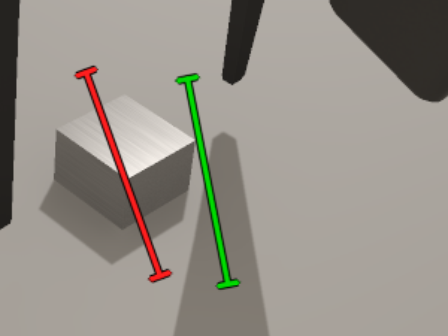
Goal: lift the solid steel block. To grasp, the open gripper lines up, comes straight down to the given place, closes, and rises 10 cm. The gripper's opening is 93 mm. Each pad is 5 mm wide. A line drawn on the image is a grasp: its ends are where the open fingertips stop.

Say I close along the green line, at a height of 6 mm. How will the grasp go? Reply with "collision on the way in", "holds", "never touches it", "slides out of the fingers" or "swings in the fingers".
never touches it
